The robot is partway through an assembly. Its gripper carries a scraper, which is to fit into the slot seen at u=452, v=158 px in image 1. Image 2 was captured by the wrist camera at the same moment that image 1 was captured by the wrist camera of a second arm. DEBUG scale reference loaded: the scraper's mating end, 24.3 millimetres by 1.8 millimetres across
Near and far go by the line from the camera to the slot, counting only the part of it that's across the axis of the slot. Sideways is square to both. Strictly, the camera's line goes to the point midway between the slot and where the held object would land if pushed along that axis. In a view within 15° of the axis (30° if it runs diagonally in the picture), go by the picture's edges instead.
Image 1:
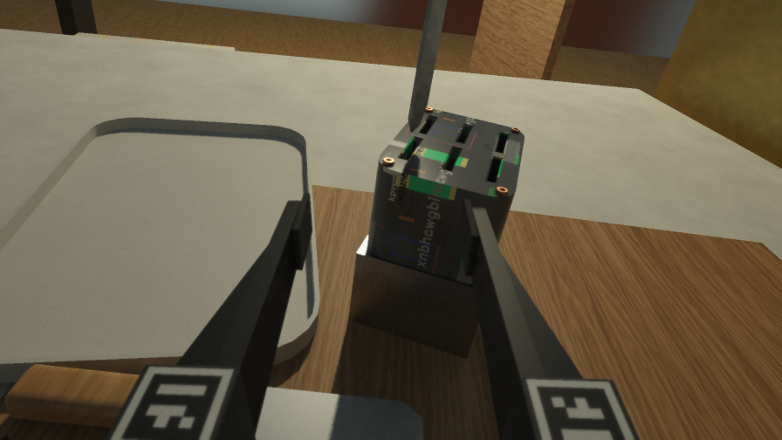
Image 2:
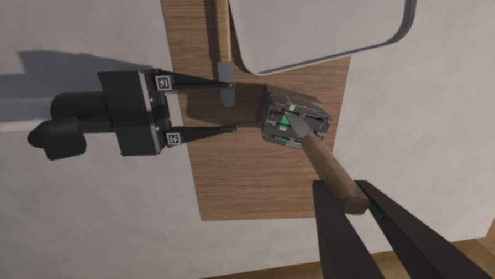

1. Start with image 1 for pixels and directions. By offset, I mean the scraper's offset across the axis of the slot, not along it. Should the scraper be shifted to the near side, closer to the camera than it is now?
Yes
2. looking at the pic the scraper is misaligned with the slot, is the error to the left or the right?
to the left
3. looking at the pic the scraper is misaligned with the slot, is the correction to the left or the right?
to the right
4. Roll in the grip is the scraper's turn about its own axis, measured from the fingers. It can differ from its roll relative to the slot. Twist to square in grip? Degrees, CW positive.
-17.2°
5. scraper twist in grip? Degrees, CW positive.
+17.2°
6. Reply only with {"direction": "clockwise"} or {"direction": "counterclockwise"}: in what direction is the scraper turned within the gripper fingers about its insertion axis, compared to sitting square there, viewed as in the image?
{"direction": "clockwise"}
